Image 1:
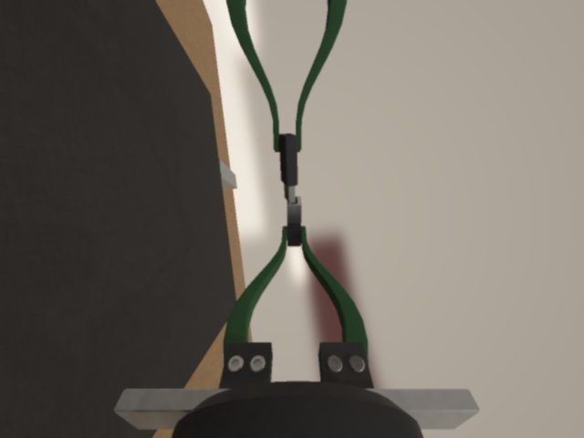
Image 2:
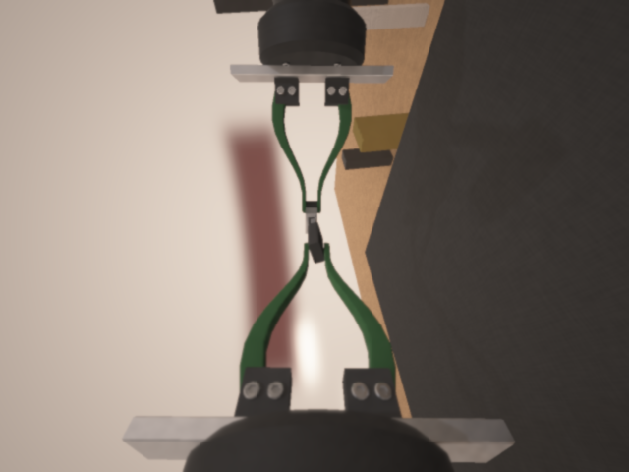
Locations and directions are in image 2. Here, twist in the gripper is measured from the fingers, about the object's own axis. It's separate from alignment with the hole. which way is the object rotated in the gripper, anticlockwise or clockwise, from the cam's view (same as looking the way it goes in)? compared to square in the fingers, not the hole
anticlockwise
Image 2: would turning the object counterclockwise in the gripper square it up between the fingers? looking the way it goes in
no
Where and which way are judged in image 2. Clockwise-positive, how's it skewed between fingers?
-17°
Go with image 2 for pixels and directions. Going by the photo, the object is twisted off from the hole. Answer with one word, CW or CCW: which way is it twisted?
CCW
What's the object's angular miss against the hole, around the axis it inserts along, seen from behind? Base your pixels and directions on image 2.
17 degrees counterclockwise
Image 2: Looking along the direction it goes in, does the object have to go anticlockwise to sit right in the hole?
No
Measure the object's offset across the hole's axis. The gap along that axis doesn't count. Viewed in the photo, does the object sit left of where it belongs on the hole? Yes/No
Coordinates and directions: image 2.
No
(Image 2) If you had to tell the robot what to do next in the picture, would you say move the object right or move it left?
I'd say move it left.
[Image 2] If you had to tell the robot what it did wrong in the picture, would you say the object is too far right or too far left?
I'd say it's too far right.
